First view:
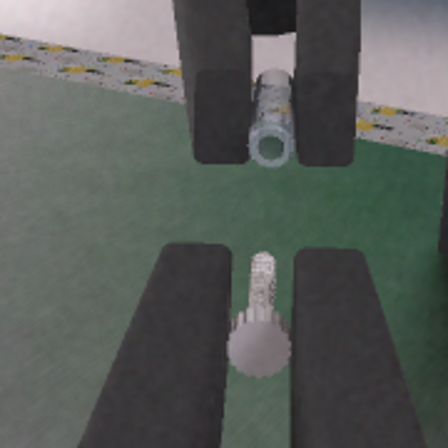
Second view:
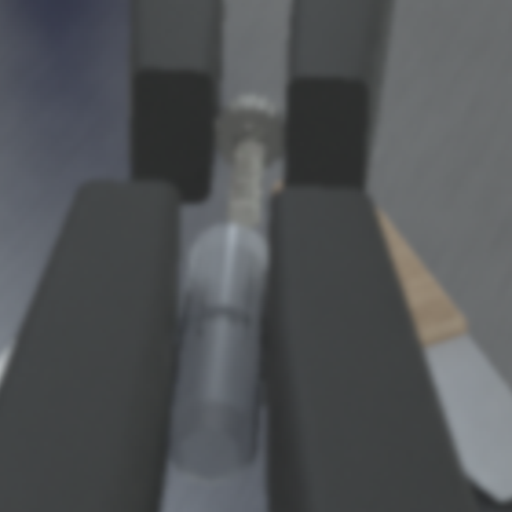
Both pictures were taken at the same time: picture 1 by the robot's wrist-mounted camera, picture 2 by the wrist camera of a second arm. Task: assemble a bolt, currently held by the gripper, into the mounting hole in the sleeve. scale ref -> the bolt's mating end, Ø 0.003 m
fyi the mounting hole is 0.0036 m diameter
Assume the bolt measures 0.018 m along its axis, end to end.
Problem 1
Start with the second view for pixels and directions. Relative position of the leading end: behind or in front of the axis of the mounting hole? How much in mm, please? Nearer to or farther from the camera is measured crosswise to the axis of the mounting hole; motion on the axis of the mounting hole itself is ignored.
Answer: behind, 6.9 mm
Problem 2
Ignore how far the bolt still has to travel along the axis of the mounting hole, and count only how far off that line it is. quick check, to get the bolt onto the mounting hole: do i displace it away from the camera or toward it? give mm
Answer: toward the camera, 6.9 mm
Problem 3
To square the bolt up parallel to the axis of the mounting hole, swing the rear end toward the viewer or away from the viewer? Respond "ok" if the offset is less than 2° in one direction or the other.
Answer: ok
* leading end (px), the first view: [263, 262]
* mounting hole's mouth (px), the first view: [271, 147]
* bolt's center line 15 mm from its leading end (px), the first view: [259, 334]
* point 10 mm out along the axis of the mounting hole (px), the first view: [268, 179]
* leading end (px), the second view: [242, 216]
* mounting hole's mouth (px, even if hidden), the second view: [231, 257]
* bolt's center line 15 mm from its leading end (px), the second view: [250, 140]
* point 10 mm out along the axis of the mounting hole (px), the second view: [238, 194]
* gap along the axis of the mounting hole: 18.6 mm
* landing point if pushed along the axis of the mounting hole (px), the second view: [230, 335]
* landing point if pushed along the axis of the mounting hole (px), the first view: [268, 194]
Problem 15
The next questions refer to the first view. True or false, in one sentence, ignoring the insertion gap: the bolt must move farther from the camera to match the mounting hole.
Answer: False, it must not move farther from the camera.
